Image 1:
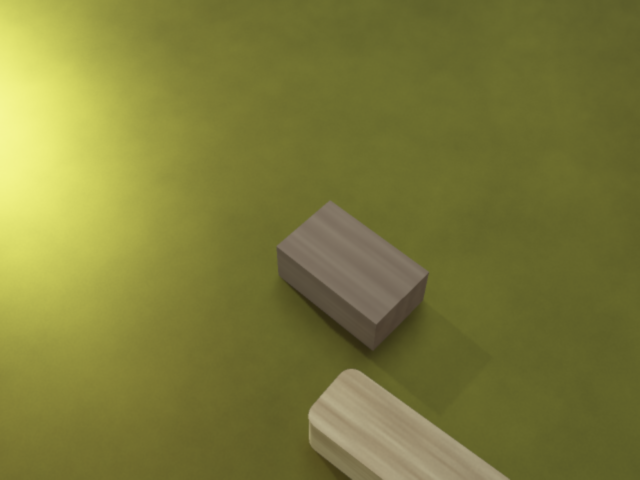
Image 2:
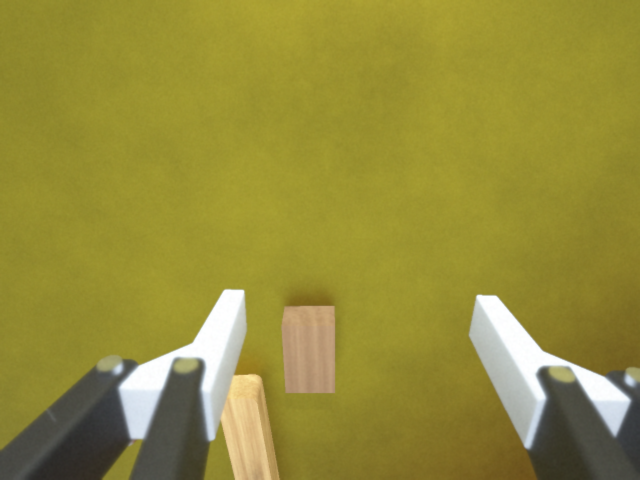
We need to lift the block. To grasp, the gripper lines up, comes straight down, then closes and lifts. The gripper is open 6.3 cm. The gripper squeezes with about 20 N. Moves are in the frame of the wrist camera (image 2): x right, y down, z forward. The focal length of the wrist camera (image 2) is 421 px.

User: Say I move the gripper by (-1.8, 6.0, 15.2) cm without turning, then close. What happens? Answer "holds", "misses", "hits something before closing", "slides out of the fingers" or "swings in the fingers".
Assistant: misses

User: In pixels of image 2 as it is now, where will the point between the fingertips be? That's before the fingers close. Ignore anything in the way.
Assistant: (308, 366)

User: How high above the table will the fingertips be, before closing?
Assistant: 2.5 cm

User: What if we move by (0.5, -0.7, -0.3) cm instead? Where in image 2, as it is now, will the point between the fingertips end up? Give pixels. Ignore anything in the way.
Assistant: (377, 291)

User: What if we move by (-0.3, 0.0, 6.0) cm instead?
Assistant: (337, 288)

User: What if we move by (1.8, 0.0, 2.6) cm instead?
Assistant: (405, 300)

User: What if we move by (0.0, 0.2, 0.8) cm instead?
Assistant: (356, 314)

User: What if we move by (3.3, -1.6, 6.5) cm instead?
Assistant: (420, 250)

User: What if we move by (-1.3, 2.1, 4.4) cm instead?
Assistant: (314, 347)

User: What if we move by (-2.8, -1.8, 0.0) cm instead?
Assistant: (257, 247)

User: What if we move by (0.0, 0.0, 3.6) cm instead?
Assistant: (349, 296)
